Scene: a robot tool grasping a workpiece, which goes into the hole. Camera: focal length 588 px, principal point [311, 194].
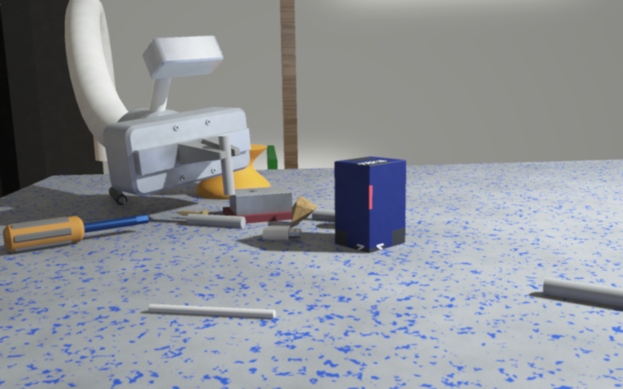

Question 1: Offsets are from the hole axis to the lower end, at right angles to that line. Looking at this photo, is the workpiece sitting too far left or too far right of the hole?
It's sitting too far left.
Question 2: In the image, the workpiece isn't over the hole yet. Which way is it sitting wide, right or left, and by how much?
Left, 19.8 mm
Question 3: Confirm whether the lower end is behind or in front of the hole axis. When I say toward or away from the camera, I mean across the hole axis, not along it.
in front
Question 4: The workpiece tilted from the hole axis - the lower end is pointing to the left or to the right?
right
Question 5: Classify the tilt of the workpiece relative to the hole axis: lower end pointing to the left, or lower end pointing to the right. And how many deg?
3° right
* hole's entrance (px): [252, 191]
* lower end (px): [229, 194]
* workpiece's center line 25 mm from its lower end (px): [226, 165]
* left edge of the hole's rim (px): [246, 191]
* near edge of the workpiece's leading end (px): [229, 195]
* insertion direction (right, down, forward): [0.02, 0.98, 0.18]
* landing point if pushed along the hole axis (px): [229, 197]
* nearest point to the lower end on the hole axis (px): [252, 188]
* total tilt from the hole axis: 4°
